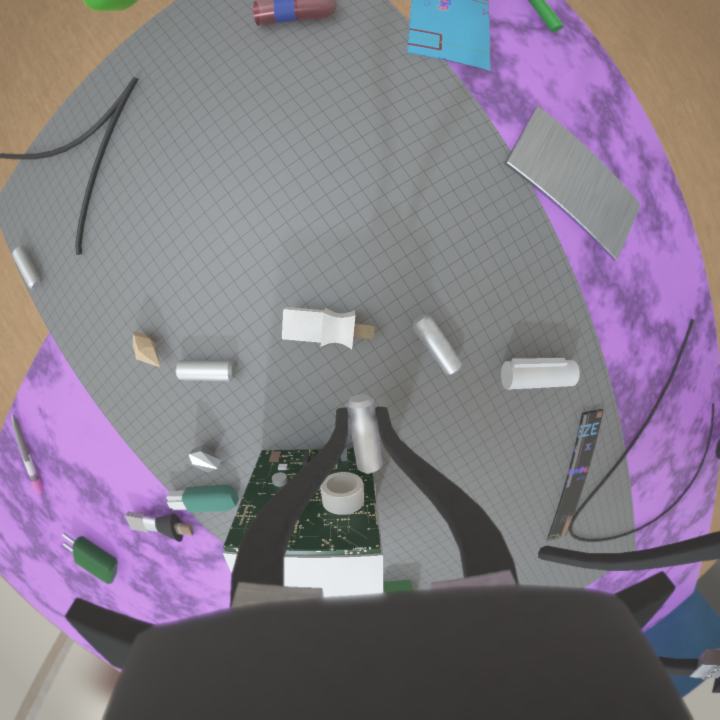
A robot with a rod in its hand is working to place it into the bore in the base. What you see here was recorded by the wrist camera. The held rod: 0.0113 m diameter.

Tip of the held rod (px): (370, 468)
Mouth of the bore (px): (341, 483)
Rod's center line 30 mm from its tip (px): (361, 408)
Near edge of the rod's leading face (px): (370, 473)
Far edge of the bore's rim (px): (341, 475)
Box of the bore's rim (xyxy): [326, 475, 356, 493]
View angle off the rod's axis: 54 deg
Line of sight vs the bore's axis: 52 deg
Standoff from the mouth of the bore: 7.5 mm
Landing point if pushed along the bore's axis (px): (370, 481)
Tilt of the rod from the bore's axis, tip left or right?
Right
